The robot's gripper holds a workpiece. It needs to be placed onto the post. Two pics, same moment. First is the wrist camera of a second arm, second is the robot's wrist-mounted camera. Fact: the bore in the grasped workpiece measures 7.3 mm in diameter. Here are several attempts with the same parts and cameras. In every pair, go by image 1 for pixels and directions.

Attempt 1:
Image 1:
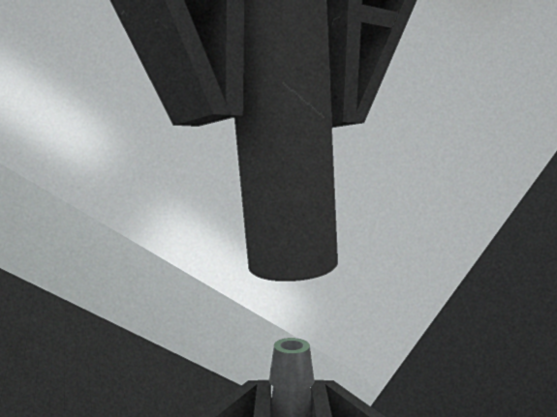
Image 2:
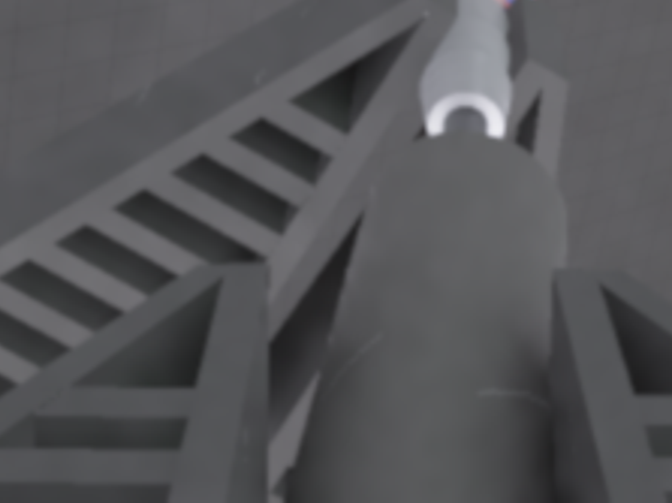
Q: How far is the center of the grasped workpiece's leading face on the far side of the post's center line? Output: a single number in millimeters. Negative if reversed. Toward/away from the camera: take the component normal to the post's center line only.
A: 0.0
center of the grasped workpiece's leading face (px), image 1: x=293, y=266
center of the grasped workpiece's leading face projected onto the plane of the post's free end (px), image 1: x=292, y=345
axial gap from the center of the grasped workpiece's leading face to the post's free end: 12.1 mm

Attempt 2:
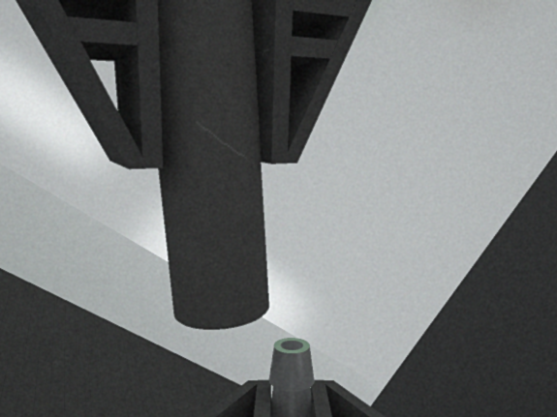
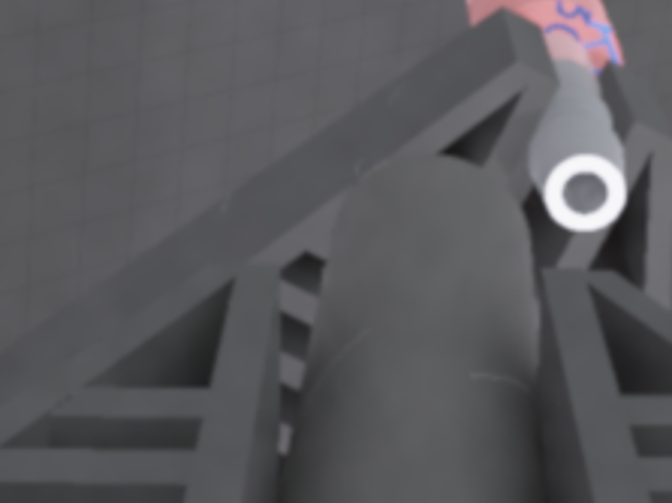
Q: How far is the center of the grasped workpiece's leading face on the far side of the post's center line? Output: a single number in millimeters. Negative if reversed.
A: -4.8
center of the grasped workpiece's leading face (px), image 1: x=222, y=310
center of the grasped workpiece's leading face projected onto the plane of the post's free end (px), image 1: x=223, y=361
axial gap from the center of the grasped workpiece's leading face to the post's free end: 7.4 mm
